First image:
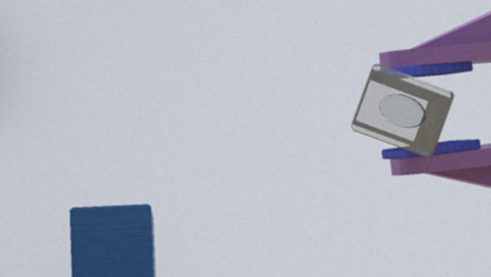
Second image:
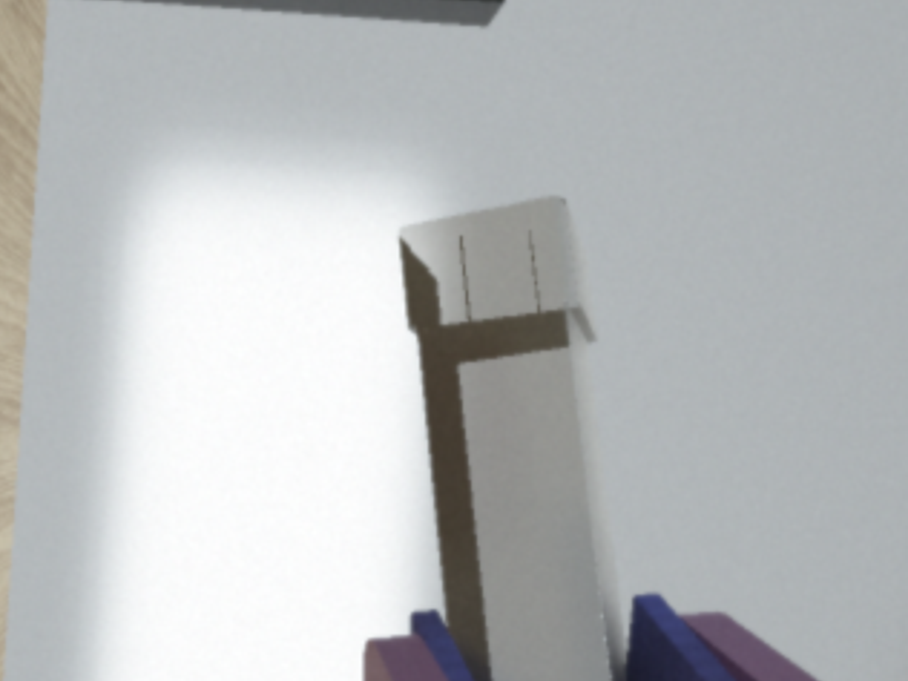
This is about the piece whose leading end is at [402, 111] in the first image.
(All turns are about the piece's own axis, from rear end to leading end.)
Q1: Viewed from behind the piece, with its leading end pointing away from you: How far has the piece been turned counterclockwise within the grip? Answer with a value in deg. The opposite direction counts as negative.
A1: 26

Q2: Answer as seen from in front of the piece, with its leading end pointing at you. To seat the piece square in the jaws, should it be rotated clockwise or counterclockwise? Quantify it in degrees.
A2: counterclockwise, 26°

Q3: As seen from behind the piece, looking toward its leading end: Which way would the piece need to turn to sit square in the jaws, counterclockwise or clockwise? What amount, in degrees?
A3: clockwise, 26°

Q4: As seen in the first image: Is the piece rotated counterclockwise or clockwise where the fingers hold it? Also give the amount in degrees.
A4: clockwise, 26°
